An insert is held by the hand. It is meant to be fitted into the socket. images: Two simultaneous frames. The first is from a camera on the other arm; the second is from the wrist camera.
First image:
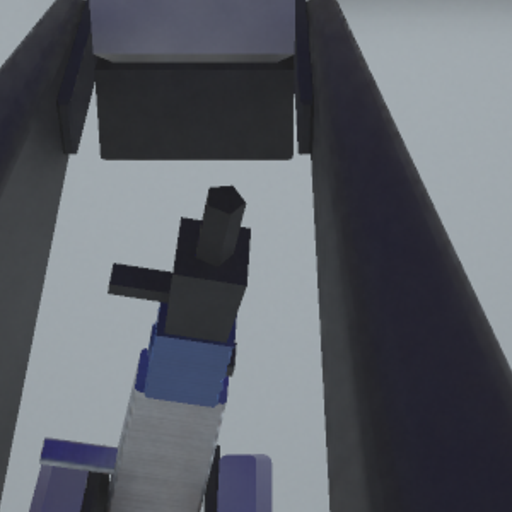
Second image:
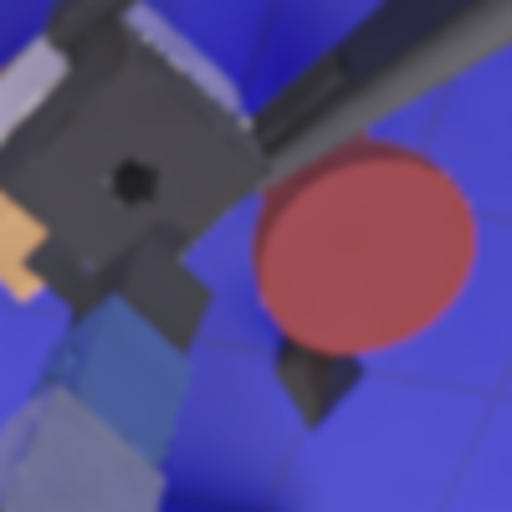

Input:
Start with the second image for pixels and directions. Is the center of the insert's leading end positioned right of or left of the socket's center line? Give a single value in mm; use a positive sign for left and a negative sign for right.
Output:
-1.3
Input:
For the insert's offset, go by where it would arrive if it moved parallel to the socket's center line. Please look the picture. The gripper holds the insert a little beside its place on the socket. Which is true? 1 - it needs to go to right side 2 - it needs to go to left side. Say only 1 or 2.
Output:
2
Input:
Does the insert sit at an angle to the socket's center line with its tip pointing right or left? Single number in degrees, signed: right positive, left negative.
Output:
19
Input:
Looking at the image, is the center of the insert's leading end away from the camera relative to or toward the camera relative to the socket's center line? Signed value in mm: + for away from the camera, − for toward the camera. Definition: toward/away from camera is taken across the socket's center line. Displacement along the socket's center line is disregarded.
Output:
1.8
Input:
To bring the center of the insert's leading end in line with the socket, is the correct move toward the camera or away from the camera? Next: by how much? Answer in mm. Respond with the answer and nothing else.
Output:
toward, 1.8 mm
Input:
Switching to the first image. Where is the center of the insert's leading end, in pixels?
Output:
[225, 198]
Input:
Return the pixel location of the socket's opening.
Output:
[202, 118]
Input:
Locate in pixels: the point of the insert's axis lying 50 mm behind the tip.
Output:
[165, 450]
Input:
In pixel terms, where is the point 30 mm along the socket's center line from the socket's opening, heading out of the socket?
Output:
[208, 358]
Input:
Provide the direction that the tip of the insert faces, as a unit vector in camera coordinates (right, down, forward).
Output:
[0.18, -0.78, -0.60]
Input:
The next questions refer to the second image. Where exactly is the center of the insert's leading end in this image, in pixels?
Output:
[167, 240]
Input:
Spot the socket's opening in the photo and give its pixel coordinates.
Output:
[133, 183]
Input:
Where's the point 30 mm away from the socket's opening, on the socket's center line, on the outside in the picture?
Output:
[180, 342]
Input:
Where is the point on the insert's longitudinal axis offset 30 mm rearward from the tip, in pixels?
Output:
[91, 435]
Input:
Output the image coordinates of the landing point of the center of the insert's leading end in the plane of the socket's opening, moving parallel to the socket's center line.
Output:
[153, 196]
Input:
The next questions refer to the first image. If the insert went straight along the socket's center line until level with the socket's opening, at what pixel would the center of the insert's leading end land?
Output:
[224, 119]
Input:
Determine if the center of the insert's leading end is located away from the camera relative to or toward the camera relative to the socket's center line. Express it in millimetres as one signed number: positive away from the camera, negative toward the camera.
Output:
-0.4
